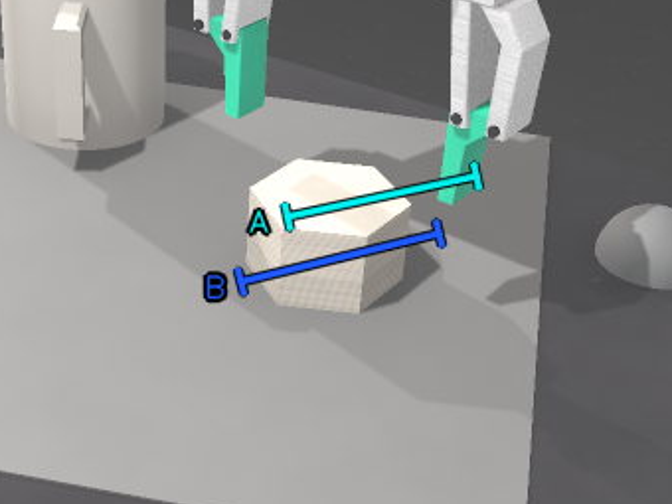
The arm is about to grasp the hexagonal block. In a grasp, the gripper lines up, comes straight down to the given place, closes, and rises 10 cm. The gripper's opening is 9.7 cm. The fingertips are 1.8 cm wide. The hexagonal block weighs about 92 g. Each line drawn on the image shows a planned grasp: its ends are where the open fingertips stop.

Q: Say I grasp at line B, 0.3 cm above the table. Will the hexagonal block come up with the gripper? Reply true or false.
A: true
